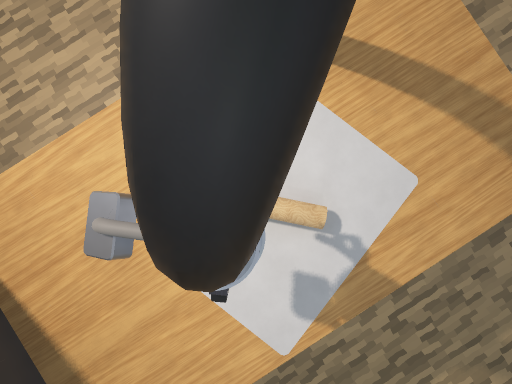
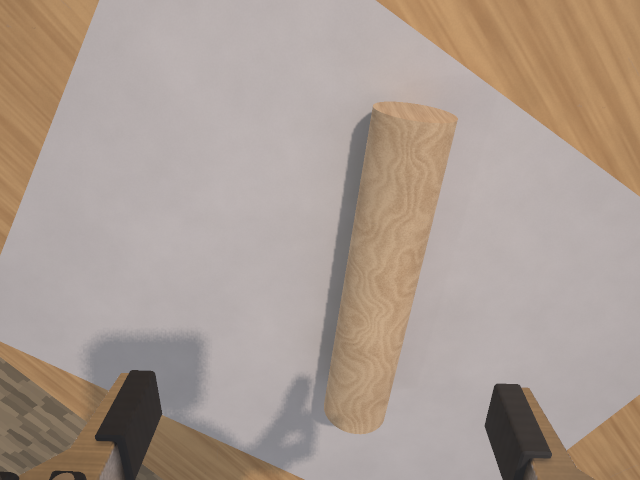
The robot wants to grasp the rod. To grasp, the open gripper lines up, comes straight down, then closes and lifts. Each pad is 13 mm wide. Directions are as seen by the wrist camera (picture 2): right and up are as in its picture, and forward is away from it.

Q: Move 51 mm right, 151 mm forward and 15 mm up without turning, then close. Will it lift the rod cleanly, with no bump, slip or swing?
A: Yes.

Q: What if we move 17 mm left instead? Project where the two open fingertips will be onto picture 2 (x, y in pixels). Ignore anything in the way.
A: (94, 392) and (423, 405)

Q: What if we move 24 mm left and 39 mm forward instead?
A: (128, 357) and (380, 366)
